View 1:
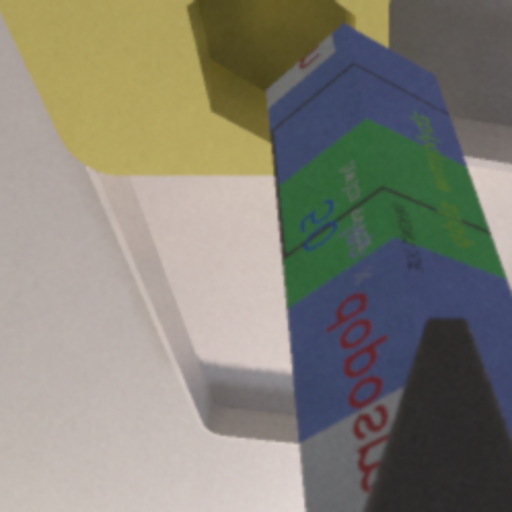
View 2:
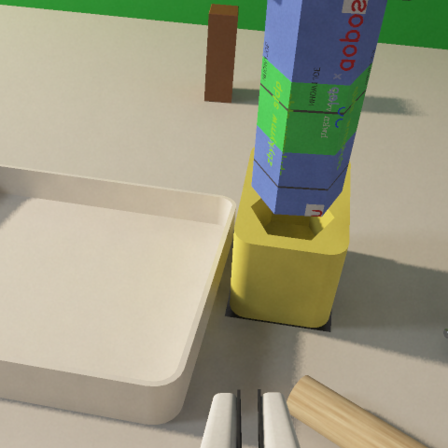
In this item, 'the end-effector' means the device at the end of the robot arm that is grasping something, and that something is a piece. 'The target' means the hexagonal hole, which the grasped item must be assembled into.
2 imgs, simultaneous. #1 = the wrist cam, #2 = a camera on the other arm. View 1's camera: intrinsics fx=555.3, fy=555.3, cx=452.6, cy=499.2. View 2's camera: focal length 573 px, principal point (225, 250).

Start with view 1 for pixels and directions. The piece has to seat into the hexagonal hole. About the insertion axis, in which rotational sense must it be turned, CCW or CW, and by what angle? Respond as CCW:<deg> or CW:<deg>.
CW:6

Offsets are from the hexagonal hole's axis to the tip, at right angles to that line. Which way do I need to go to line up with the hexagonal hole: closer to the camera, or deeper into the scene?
Closer to the camera.

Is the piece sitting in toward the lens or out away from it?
out

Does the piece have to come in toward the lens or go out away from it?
in

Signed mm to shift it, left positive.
13.2 mm

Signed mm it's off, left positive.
-13.2 mm

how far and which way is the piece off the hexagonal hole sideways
13.2 mm right
